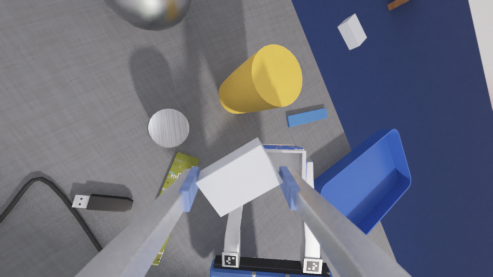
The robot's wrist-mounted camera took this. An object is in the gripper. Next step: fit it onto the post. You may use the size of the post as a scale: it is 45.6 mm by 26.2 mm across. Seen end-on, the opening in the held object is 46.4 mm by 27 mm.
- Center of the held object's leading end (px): [239, 170]
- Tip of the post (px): [276, 167]
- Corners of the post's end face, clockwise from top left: [247, 149], [306, 151], [305, 185], [246, 182]
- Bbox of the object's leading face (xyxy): [200, 137, 277, 201]
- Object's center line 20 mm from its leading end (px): [239, 182]
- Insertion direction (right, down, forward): [0.09, 0.00, 1.00]
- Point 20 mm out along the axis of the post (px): [278, 171]
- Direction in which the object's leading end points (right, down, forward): [-0.02, -0.25, 0.97]
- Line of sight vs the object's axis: 24 degrees
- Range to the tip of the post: 16.1 cm
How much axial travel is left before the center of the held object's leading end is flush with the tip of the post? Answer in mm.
Unclear from nearly end-on: about 0 to 11 mm. A look from the side would settle it.
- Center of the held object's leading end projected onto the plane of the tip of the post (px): [240, 169]
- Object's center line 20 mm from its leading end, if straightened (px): [236, 175]
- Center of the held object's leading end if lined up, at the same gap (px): [276, 168]
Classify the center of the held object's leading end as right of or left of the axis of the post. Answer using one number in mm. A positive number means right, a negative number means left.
-28.1
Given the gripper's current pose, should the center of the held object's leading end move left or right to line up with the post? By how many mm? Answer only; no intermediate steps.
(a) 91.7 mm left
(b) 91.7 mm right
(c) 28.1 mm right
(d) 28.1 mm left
c
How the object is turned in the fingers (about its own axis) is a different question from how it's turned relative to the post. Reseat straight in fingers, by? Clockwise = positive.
+31°
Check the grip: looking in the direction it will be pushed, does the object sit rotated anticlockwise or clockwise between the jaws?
It sits rotated anticlockwise between the jaws.
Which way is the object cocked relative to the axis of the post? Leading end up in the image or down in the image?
Up
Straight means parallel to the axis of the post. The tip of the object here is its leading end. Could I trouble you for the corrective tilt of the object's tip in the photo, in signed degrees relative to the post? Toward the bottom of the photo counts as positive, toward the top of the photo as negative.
+14°
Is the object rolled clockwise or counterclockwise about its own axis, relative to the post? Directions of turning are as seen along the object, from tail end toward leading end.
Counterclockwise
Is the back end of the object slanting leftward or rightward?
It slants rightward.
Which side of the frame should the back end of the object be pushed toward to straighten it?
Left
